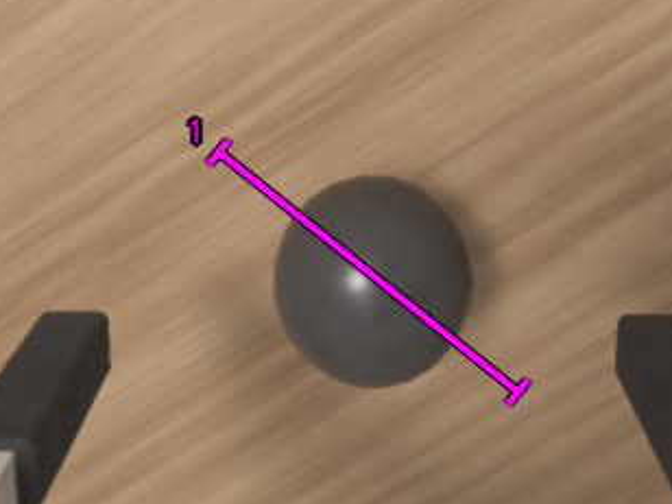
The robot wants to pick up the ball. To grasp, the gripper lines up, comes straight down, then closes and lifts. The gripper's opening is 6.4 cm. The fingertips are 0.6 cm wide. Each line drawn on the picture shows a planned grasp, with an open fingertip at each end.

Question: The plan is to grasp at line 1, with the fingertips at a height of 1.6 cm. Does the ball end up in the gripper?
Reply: Yes.
